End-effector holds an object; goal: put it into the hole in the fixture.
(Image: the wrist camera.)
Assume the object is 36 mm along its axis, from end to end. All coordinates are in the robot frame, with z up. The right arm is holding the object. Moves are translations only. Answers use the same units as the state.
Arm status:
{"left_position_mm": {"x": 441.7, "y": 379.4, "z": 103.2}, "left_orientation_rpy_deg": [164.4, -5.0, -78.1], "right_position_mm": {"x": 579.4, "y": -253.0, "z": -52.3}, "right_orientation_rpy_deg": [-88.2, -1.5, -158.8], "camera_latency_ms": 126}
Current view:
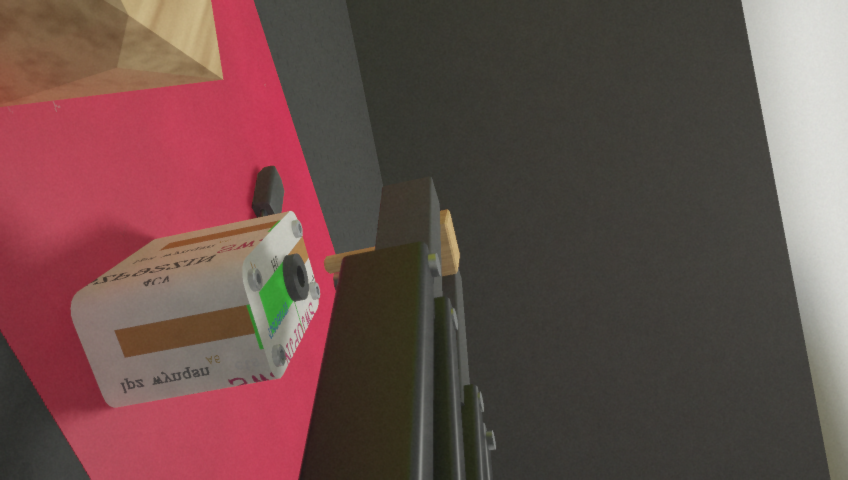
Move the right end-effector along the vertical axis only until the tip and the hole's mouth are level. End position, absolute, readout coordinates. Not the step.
{"x": 579.4, "y": -253.0, "z": -59.3}
